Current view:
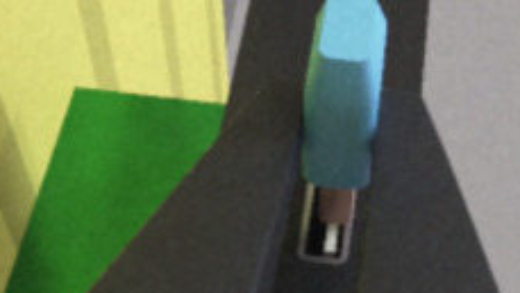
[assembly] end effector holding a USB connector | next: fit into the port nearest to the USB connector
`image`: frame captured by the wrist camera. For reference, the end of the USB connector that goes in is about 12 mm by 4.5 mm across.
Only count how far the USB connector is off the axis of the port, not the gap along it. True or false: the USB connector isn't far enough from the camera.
False

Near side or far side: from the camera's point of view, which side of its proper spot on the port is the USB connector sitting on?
Far side

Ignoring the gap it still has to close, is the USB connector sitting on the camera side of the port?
No

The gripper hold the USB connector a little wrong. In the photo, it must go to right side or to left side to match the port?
Left side

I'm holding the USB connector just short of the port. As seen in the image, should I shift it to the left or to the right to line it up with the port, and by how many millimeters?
To the left, 1.3 mm
